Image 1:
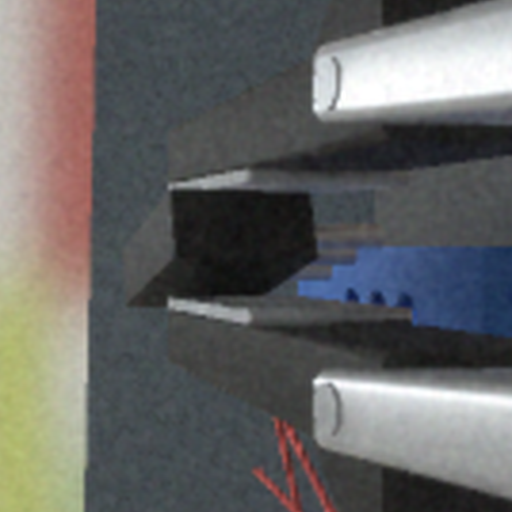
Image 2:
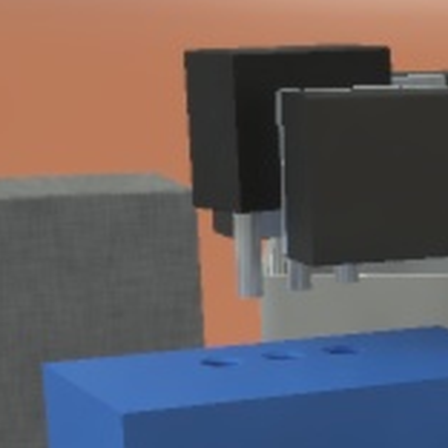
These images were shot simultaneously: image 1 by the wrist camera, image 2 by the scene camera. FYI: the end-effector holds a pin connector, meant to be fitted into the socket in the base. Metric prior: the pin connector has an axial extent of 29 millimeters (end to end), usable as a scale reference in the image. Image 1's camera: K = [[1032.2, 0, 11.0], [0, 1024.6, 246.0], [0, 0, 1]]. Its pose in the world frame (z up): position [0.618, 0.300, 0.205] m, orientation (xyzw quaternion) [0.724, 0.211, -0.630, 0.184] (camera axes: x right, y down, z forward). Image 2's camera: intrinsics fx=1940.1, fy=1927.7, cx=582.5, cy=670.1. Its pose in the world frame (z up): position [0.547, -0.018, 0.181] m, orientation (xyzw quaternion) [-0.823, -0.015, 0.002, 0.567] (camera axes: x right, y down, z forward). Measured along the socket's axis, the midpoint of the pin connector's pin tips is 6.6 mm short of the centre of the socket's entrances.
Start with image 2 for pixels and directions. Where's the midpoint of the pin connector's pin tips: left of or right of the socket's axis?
Right

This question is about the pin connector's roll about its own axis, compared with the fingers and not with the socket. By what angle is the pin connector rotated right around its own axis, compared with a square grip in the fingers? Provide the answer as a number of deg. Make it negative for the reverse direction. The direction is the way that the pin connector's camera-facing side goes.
18

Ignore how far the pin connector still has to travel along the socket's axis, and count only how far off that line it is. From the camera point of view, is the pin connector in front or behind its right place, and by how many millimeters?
Behind, 9.4 mm

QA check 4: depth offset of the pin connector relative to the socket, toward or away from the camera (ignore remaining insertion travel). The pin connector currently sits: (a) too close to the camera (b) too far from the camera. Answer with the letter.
b

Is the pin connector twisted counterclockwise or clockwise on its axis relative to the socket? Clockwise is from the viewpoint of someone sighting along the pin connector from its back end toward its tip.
Counterclockwise

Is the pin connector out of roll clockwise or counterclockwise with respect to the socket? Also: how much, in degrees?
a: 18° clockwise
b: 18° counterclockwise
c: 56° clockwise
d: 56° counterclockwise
b
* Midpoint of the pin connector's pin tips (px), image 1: [352, 254]
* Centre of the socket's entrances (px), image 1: [376, 307]
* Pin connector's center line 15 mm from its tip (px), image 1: [247, 253]
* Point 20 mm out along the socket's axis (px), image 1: [243, 309]
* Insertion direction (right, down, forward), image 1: [0.99, 0.00, 0.14]
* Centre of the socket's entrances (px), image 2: [283, 355]
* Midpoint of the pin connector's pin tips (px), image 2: [300, 288]
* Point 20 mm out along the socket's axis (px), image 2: [276, 190]
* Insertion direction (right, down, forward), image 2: [-0.01, 0.93, 0.36]
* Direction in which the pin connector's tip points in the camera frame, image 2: [-0.01, 0.94, 0.35]
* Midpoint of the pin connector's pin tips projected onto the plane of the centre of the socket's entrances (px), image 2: [302, 340]
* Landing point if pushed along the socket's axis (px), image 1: [397, 254]

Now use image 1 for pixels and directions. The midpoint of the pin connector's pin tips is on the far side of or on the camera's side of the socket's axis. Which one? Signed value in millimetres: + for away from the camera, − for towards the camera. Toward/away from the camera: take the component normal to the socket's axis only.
-6.1

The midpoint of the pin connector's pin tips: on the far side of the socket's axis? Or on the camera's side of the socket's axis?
Camera's side
